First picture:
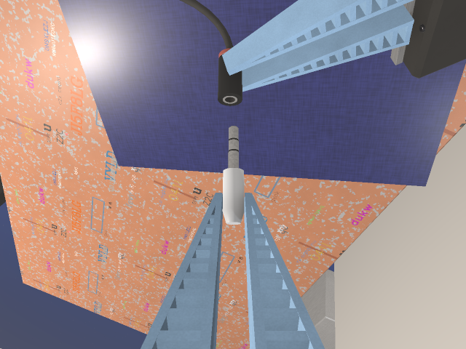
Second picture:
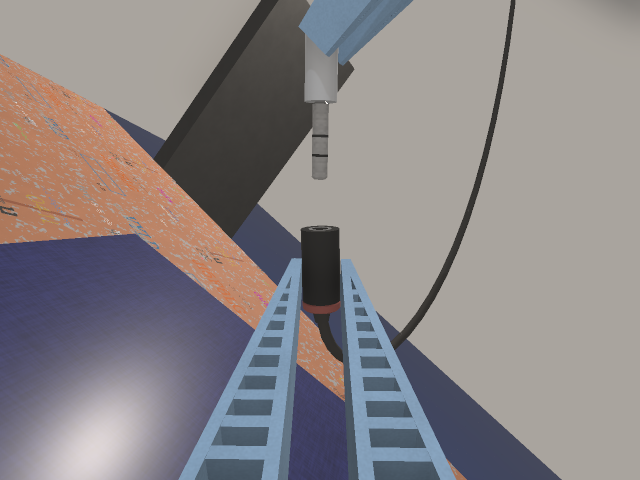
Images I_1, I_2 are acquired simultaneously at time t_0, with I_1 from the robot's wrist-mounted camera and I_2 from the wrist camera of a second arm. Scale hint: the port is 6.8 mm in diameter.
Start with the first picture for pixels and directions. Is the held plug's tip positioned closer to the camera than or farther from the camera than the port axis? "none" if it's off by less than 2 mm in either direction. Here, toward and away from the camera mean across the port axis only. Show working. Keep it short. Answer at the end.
The first picture: leading end at [233, 127], port at [230, 99]
The second picture: leading end at [319, 179], port at [320, 228]
Let g be the gap along the axis, d the offset away from the first picture's camera, and s the offset to the right in the first picture
s ≈ 2.4 mm
In the first picture it looks 17.1 mm out along the axis: 0.86 g + 0.51 d = 17.1
In the second picture it looks 0.1 mm across the axis (right is positive): -0.93 d - 0.36 s = 0.1
Solving: g = 20.5 mm, d = -1.0 mm
So: none
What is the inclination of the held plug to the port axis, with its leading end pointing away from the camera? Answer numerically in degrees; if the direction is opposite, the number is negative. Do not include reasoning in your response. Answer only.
+2
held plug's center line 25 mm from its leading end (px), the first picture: [233, 163]
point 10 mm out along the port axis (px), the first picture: [229, 113]
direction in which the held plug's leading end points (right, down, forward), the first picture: [0.00, -0.94, 0.34]
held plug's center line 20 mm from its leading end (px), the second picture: [320, 128]
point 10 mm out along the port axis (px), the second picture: [319, 204]
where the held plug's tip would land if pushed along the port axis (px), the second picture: [320, 229]
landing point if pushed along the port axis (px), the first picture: [233, 98]
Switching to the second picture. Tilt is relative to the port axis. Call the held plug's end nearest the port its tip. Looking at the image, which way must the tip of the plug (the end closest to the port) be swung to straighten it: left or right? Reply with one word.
right
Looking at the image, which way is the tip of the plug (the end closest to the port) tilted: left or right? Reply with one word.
left
